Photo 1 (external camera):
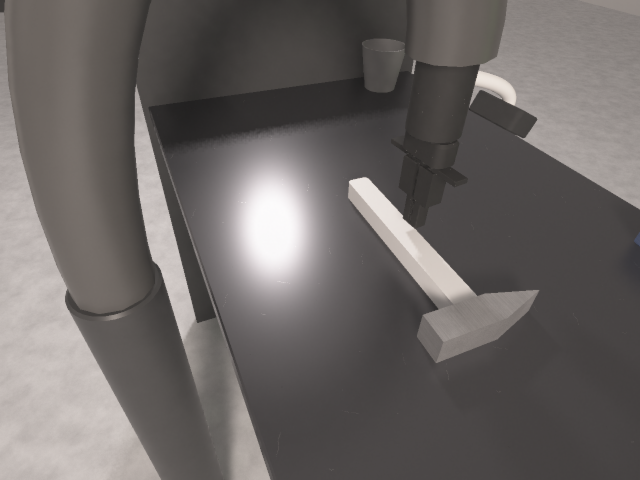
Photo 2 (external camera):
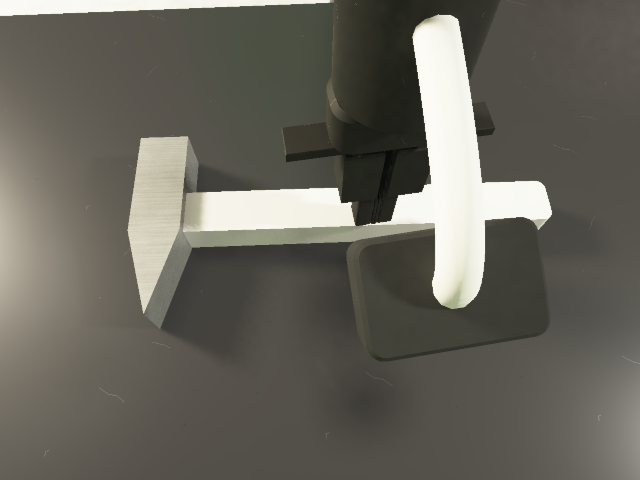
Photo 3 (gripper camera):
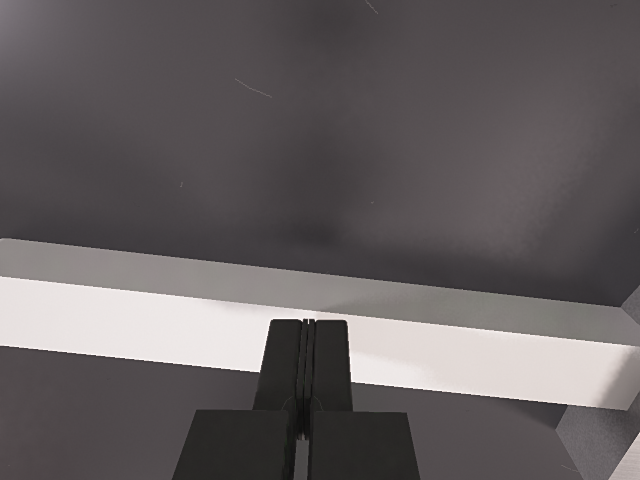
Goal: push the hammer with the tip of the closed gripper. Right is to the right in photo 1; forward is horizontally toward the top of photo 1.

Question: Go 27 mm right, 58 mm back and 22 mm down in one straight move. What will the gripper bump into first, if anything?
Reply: The hammer
